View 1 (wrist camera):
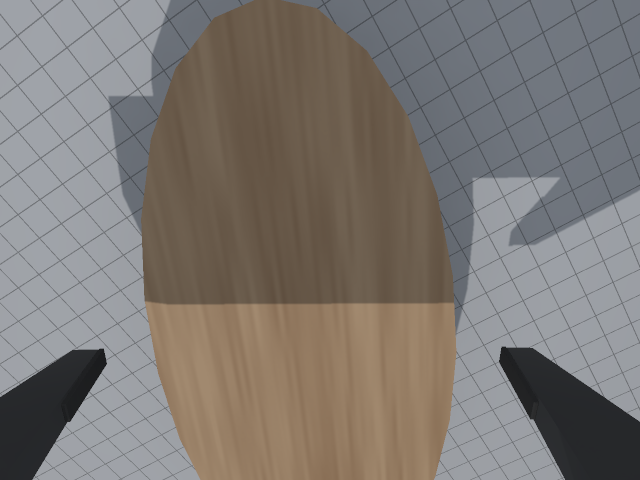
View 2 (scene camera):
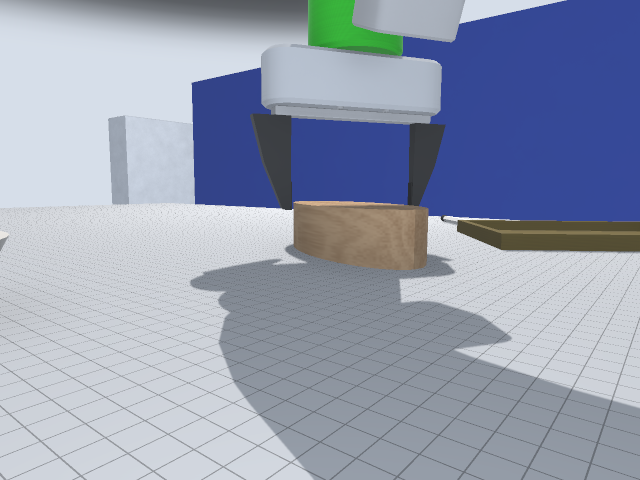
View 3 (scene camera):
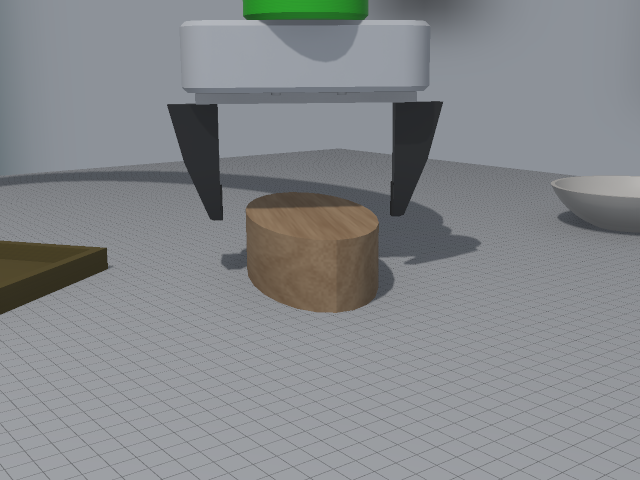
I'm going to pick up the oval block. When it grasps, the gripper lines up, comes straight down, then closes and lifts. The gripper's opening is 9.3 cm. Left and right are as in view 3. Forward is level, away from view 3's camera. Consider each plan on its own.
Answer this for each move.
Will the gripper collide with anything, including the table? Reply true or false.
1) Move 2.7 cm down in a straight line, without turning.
false
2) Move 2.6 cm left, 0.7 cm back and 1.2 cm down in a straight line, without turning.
true
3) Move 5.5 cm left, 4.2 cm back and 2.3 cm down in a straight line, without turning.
true
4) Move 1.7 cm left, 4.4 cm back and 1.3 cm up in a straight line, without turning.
false
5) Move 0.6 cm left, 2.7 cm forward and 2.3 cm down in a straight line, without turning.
false
